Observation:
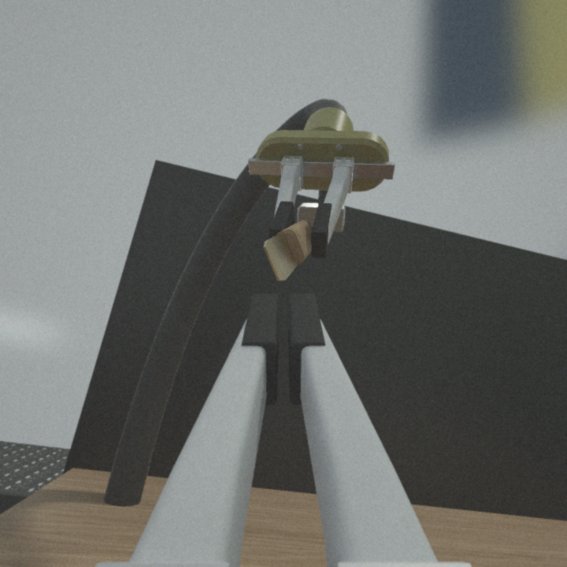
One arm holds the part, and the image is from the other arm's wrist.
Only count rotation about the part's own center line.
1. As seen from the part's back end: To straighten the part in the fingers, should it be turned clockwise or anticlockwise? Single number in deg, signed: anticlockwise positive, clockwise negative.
+26

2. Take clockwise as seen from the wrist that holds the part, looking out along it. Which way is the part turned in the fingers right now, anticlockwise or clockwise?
Clockwise
